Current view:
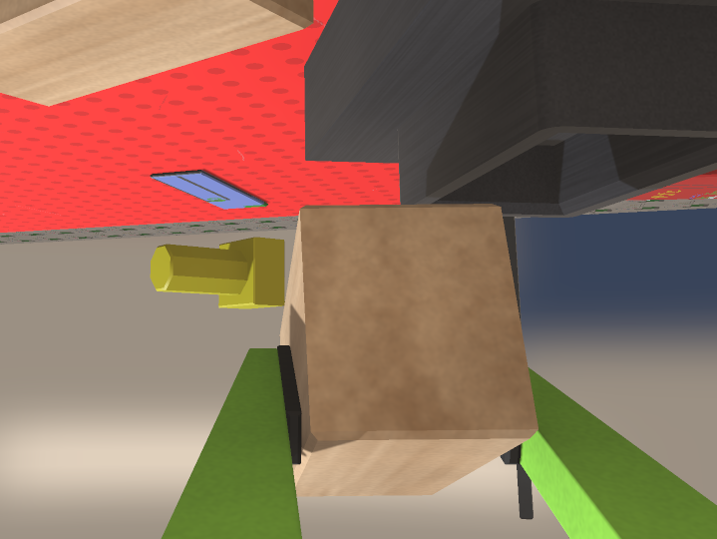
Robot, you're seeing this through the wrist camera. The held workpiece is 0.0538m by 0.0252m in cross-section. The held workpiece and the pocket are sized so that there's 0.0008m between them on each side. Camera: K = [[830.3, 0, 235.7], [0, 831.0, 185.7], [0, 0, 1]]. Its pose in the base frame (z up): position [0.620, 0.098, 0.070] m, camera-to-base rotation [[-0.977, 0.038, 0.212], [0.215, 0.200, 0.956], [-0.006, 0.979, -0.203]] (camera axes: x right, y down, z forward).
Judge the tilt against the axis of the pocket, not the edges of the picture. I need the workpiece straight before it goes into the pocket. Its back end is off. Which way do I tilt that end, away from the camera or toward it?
Away from the camera.

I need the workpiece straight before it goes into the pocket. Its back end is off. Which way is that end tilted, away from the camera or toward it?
Toward the camera.

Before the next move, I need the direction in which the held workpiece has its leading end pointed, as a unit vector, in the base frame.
[0.07, 0.25, -0.97]

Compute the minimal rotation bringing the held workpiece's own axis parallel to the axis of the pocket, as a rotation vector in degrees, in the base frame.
[-15, 4, 0]

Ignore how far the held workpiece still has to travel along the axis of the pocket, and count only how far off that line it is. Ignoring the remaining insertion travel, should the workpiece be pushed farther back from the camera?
Yes.

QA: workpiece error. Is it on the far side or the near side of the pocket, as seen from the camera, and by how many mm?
Near side, 14.8 mm

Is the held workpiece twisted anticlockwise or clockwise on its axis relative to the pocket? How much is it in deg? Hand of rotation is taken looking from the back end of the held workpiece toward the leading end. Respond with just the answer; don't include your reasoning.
Anticlockwise, 6°

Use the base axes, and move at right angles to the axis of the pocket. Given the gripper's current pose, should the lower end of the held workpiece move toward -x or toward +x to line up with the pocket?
-x

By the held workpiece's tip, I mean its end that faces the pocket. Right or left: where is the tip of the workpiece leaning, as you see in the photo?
left
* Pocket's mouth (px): (562, 183)
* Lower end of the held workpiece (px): (369, 277)
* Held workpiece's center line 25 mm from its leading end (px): (383, 444)
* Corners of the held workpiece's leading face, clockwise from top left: (305, 205), (491, 203), (413, 327), (284, 328)
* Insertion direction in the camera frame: [0.01, -0.98, 0.20]
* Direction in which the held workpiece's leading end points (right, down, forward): [-0.01, -0.89, 0.45]

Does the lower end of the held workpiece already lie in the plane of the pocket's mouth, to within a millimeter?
No
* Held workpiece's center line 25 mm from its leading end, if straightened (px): (373, 446)
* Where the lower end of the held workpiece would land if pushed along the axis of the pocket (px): (366, 174)
